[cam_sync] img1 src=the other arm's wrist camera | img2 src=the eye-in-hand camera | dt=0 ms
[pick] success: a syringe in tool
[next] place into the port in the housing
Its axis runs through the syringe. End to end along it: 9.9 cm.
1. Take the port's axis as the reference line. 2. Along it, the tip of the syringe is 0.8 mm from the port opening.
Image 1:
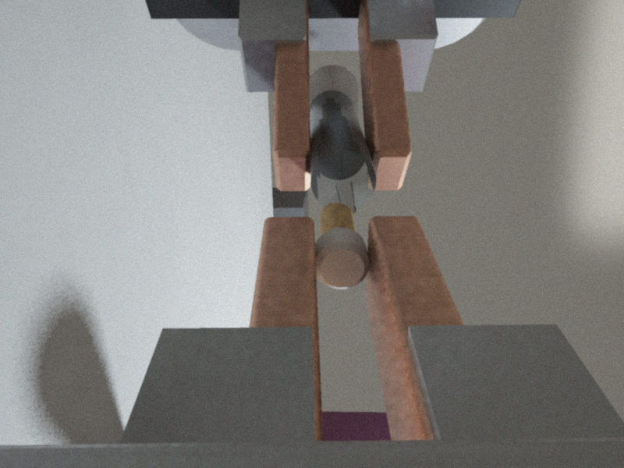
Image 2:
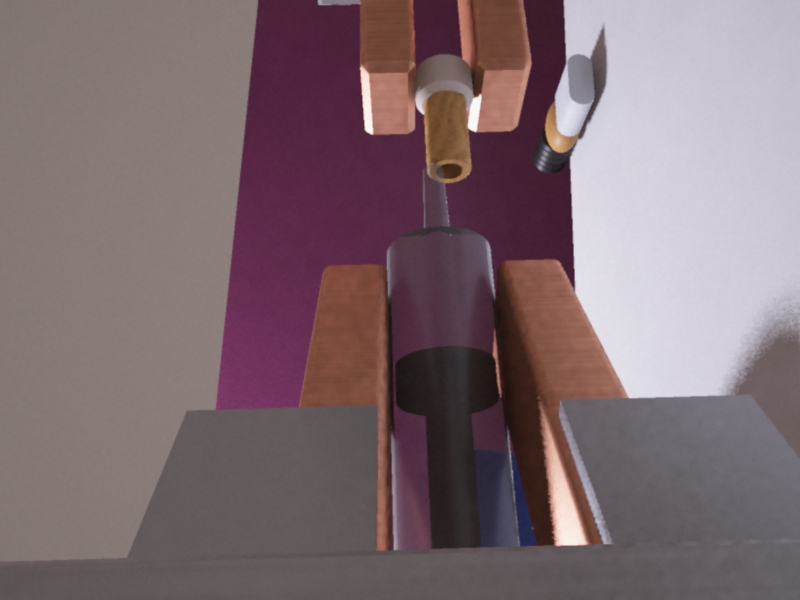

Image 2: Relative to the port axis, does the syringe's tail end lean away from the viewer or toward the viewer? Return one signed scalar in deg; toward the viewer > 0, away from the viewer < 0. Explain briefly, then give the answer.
If it were straight, the syringe would be seen about 55° from end-on
It's seen about 54° from end-on
Its tail end leans 55 - 54 = 1° toward the viewer, so its tip points away from the viewer
Answer: +1
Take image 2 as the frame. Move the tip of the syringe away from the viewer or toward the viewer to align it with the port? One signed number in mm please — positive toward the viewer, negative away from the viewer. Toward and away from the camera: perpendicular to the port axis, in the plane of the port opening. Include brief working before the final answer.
Image 2: tip at (433, 170), port at (449, 171)
Image 1: tip at (348, 210), port at (335, 217)
Let g be the gap along the axis, d the offset away from image 2's camera, and s the offset to the right in image 2
s ≈ -2.9 mm
In image 2 it looks -0.4 mm out along the axis: 0.82 g + 0.57 d + 0.01 s = -0.4
In image 1 it looks 1.4 mm out along the axis: 0.43 g - 0.88 d + 0.19 s = 1.4
Solving: g = 0.8 mm, d = -1.8 mm
Answer: -1.8
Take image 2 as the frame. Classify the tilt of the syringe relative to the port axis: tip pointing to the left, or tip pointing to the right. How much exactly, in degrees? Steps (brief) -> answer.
Tip at (433, 170)
50 mm back along its center line: (450, 443)
If it were straight, that would be at (448, 445)
The difference has a component of 1.3 px to the right
At about 6.67 px/mm, that's 1.3 / 6.67 = 0.2 mm
Its tail end leans asin(0.2 / 50) = 0° that way
Answer: 0 degrees
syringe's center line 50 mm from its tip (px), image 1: (336, 142)
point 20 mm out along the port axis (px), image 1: (332, 185)
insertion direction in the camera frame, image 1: [0.01, 0.46, -0.89]
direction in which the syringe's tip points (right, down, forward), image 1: [0.02, 0.47, -0.88]
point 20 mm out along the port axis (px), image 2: (456, 268)
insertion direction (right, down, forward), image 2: [-0.03, -0.91, 0.42]
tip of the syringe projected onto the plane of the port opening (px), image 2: (433, 166)
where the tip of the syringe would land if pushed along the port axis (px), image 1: (348, 211)
